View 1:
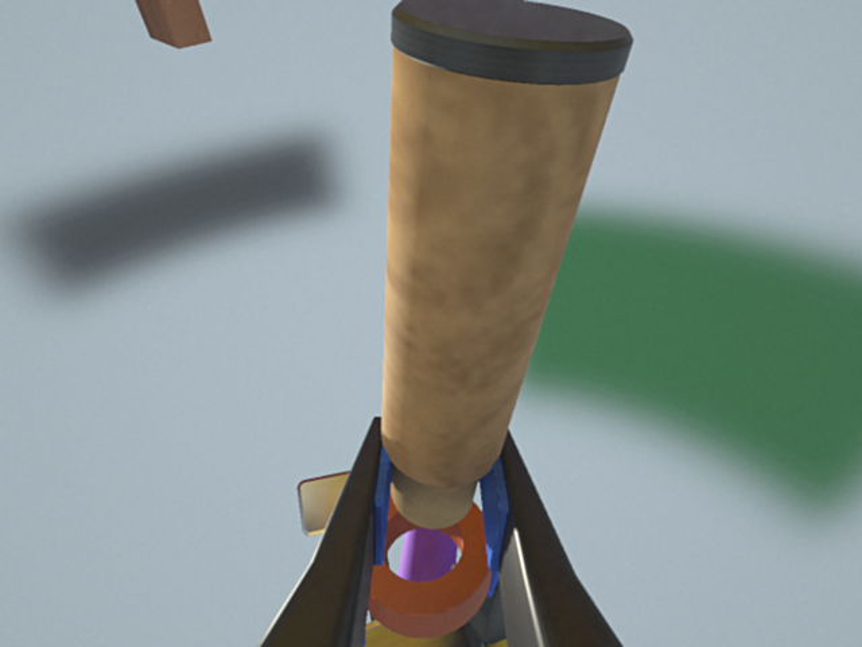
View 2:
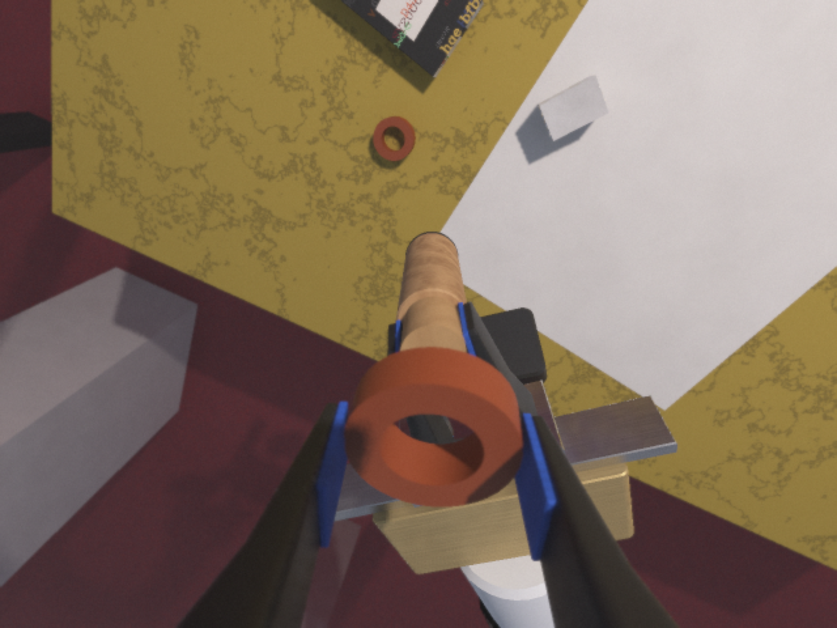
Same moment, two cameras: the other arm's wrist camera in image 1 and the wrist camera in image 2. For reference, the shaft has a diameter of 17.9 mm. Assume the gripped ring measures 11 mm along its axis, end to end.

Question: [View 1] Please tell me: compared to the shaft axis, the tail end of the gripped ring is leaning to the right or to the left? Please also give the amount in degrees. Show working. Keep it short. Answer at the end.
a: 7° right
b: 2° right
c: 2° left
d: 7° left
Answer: Leading end at [421, 540]
10 mm back along its center line: [423, 561]
If it were straight, that would be at [419, 557]
The difference has a component of 5.1 px to the right
At about 3.81 px/mm, that's 5.1 / 3.81 = 1.3 mm
Its tail end leans asin(1.3 / 10) = 7° that way, so its leading end points to the left
Answer: a
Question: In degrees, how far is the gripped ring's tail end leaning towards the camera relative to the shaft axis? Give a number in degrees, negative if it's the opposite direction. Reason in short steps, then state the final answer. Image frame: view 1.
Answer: Leading end at [421, 540]
10 mm back along its center line: [423, 561]
If it were straight, that would be at [419, 557]
The difference has a component of 3.7 px nearer to the camera
At about 3.88 px/mm, that's 3.7 / 3.88 = 1.0 mm
Its tail end leans asin(1.0 / 10) = 6° that way, so its leading end points further from the camera
Answer: 6
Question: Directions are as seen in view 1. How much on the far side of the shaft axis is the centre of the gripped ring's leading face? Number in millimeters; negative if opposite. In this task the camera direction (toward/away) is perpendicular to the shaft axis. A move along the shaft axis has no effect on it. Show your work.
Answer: Leading end at [421, 540], shaft at [432, 488]
Gap along the axis ≈ 25.7 mm
Pushed straight on, it lands at [430, 486]
Its miss has a component of 1.6 px further from the camera
Scale that way ≈ 4.23 px/mm
Offset = 1.6 / 4.23 = 0.4 mm
Answer: 0.4
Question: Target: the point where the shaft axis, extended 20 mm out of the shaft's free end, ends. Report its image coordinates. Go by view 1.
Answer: [425, 531]
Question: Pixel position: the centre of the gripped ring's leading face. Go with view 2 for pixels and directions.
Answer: [435, 411]
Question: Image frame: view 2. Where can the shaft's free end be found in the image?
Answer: [433, 354]
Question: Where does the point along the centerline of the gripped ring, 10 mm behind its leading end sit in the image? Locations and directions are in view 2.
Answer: [431, 446]
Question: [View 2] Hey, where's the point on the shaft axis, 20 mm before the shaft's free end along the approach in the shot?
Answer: [433, 398]
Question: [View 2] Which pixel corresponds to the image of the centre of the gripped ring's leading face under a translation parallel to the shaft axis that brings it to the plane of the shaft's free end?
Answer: [434, 353]
